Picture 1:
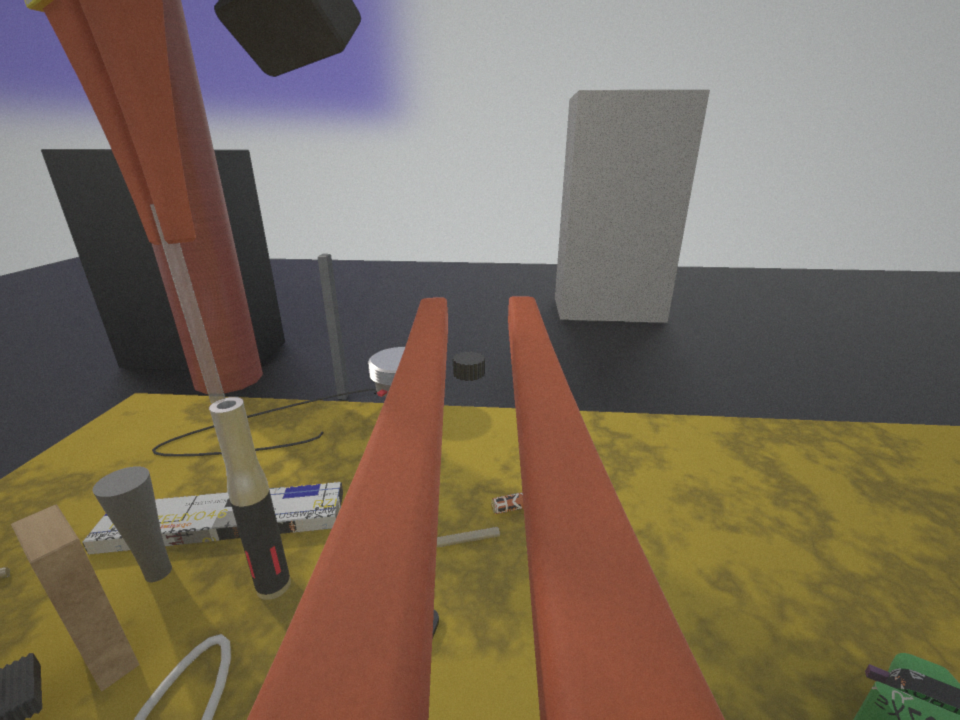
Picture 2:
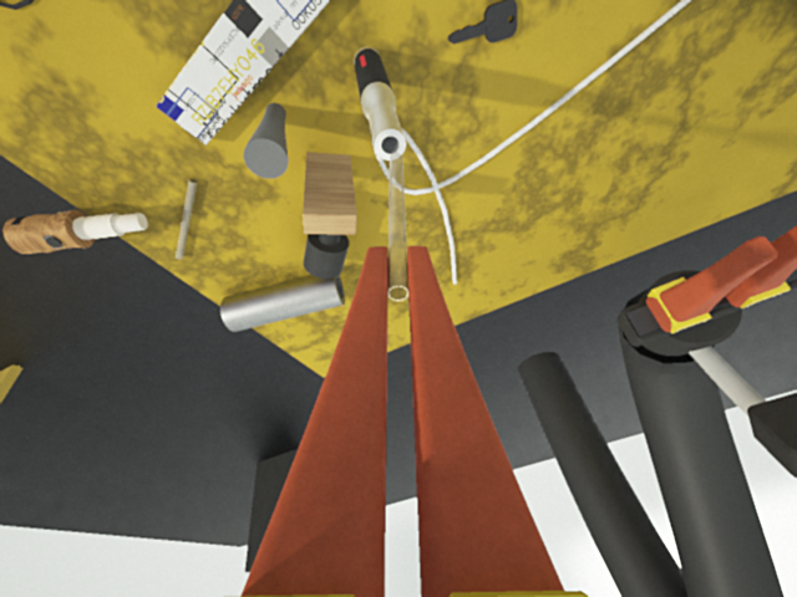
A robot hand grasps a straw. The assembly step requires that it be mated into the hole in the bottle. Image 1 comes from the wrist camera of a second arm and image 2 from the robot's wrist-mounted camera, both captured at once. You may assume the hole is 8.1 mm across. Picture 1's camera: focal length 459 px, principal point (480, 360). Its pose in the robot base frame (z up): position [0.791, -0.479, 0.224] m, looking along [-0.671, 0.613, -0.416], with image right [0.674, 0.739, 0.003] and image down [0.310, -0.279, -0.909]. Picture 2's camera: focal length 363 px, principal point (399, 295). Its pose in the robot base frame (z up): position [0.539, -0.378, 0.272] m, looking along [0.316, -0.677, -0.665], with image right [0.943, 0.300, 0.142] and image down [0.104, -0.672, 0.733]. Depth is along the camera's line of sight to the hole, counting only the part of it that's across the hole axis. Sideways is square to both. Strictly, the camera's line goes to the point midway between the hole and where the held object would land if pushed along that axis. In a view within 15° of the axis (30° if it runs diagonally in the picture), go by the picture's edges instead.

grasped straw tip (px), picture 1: (218, 400)
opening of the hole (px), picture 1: (226, 404)
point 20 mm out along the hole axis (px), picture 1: (216, 365)
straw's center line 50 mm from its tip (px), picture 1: (184, 289)
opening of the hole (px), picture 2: (390, 145)
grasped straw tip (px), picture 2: (396, 158)
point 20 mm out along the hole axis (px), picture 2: (396, 168)
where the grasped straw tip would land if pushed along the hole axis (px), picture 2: (394, 153)
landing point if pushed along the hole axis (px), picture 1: (220, 409)

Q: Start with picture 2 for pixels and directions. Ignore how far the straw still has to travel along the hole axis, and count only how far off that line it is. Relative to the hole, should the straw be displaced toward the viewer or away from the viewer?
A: Toward the viewer

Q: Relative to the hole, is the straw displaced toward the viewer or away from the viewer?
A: Away from the viewer

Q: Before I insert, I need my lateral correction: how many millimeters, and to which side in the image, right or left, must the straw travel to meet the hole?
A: 0.9 mm, left

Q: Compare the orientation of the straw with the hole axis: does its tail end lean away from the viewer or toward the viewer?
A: toward

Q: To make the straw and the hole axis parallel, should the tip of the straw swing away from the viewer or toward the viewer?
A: toward

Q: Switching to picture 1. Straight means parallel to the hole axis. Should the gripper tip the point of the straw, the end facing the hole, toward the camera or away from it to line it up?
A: Away from it

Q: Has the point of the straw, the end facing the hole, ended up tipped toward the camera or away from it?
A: Toward the camera
